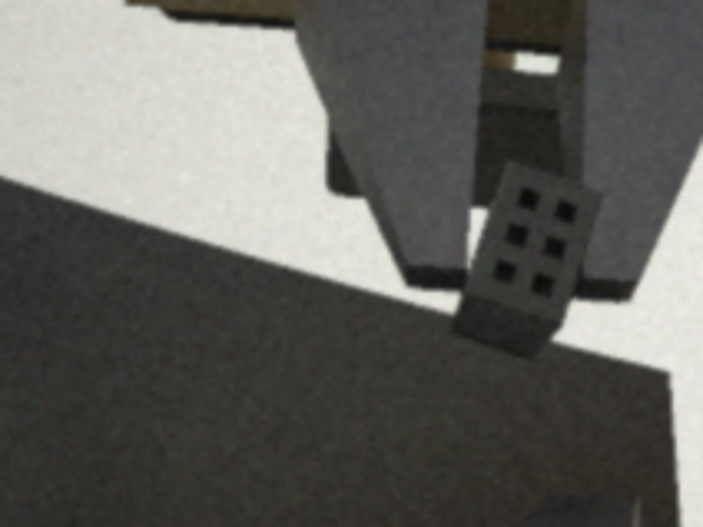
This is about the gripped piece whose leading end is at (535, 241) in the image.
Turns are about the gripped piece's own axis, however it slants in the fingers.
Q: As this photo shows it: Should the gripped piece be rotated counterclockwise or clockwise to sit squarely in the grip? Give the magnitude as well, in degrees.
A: 15 degrees counterclockwise

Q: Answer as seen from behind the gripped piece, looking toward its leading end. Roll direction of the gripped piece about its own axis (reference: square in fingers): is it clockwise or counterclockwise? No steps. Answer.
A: counterclockwise
